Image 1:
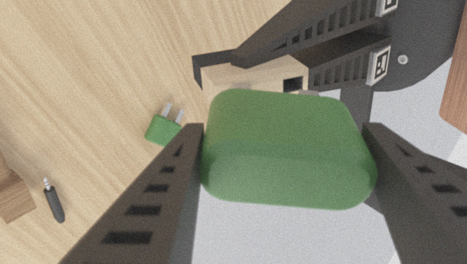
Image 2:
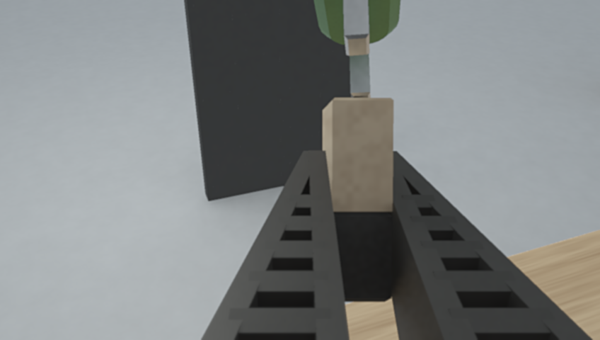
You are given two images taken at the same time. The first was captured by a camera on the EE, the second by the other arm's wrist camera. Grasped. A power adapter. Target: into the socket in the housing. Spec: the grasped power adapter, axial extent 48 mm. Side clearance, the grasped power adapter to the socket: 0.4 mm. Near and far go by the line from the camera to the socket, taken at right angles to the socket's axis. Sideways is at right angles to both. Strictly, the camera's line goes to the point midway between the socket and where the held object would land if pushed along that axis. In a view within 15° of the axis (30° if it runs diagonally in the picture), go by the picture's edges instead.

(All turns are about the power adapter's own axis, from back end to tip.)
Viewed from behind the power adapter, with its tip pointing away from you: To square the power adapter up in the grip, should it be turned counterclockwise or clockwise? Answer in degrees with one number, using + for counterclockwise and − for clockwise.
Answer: 6
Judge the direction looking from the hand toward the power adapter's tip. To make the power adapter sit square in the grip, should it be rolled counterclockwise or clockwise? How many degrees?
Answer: counterclockwise, 6°
